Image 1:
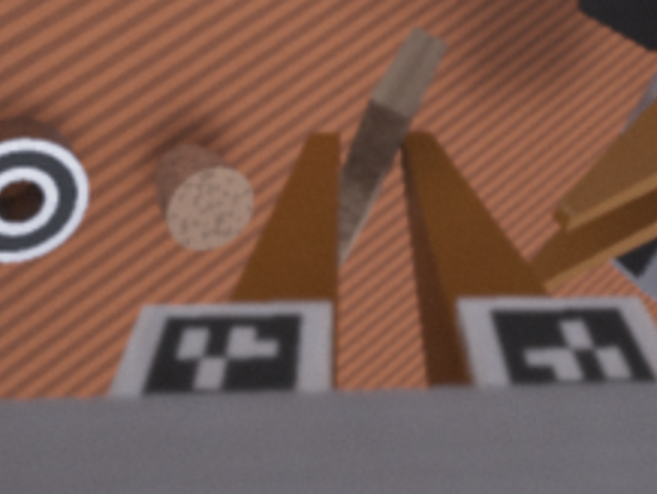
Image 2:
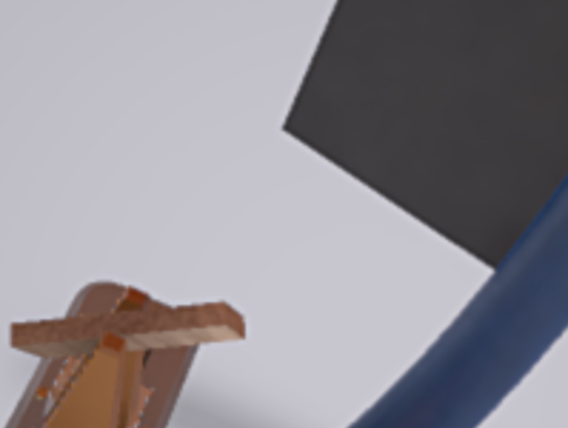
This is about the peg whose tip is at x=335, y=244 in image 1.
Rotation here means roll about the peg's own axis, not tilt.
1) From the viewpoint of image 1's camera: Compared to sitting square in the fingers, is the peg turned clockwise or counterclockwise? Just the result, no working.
clockwise
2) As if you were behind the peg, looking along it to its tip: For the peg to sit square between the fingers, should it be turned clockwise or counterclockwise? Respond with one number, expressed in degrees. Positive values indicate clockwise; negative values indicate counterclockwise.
-26
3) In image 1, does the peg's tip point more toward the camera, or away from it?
away
